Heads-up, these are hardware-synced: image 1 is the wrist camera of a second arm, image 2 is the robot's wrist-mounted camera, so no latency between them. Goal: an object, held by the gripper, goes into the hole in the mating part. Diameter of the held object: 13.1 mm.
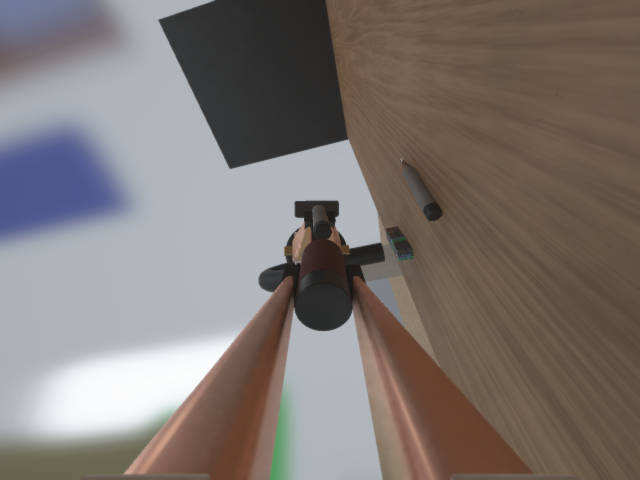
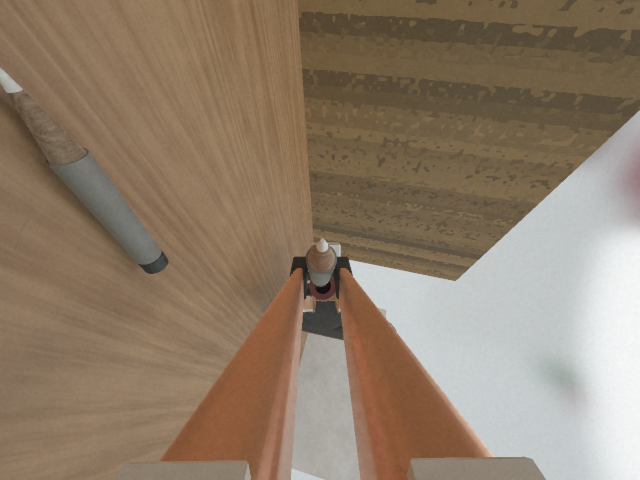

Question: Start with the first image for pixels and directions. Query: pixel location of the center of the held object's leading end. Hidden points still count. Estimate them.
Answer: (322, 232)
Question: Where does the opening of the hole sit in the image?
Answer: (322, 257)
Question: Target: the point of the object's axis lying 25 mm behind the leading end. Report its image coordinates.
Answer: (321, 223)
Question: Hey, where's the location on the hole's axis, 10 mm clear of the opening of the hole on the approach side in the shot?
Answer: (322, 250)
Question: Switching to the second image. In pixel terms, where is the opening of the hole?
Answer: (322, 285)
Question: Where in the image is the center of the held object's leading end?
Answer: (320, 277)
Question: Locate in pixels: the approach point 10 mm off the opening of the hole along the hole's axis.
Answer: (322, 284)
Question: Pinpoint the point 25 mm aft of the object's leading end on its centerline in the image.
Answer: (320, 272)
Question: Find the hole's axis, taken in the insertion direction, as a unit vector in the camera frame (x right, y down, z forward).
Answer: [0.04, 0.28, 0.96]
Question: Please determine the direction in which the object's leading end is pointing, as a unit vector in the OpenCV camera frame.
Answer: [-0.01, 0.26, 0.97]
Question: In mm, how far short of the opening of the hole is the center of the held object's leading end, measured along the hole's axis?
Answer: 39 mm
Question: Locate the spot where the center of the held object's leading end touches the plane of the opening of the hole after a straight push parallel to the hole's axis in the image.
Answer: (322, 283)
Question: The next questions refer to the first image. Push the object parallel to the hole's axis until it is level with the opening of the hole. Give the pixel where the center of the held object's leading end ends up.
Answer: (323, 254)
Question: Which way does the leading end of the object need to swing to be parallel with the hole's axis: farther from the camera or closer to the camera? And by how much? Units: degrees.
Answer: 1° farther
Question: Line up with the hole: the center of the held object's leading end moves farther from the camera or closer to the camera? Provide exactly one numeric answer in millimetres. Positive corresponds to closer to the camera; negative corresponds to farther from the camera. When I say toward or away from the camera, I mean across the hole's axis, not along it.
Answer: -2
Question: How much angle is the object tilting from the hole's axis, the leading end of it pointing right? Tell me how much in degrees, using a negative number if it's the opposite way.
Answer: 3
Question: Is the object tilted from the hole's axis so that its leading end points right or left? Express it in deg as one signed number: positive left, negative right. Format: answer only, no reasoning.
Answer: -3
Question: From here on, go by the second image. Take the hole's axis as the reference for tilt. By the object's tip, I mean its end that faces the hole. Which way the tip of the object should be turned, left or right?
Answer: It should be turned to the right.
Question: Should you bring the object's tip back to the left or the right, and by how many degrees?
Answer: The right, 3°
